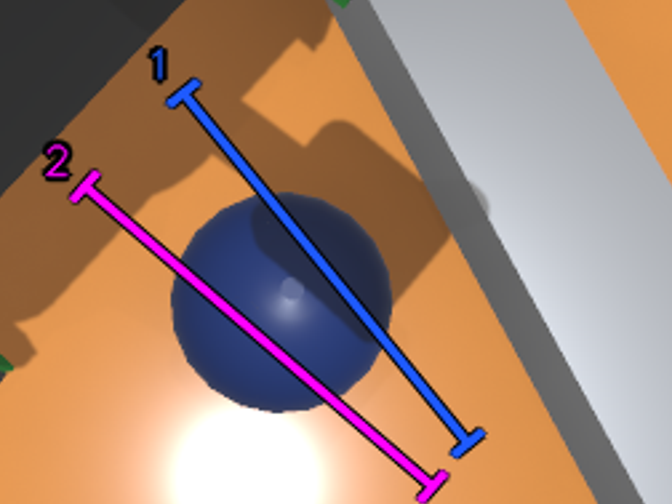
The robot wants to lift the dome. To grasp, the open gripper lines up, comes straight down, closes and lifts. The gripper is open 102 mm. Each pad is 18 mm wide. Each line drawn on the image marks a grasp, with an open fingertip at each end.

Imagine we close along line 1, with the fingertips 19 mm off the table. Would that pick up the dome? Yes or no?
No
